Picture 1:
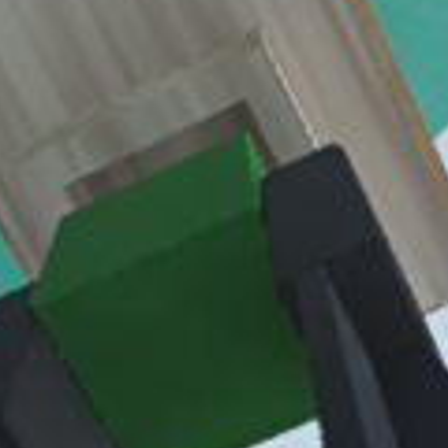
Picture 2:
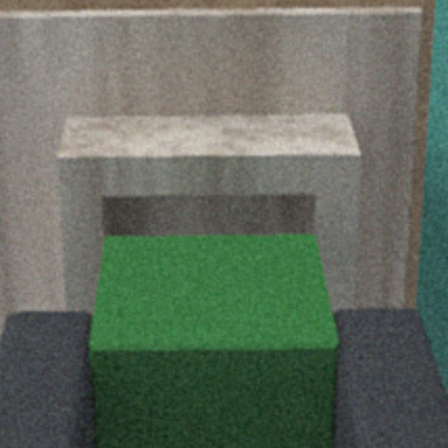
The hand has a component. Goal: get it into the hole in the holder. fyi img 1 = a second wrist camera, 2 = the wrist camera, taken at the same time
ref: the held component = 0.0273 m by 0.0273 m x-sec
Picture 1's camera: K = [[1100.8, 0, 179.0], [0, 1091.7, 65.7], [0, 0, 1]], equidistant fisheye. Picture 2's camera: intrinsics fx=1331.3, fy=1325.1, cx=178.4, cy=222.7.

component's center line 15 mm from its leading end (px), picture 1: (197, 303)
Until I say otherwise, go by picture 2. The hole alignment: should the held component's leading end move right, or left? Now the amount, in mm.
0.0 mm
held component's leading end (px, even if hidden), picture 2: (210, 326)
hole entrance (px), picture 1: (198, 231)
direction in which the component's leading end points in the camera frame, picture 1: [0.02, -0.21, 0.98]
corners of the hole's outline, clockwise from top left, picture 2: (101, 195), (316, 193), (310, 379), (108, 381)
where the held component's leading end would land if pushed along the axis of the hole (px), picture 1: (198, 231)
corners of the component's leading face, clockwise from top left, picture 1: (65, 216), (243, 132), (327, 297), (155, 373)
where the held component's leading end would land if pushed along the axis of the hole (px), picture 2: (209, 290)
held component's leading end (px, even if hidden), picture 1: (198, 258)
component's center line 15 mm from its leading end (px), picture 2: (212, 384)
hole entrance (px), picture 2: (209, 290)
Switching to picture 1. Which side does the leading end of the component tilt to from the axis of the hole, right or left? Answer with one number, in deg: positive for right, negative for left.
0
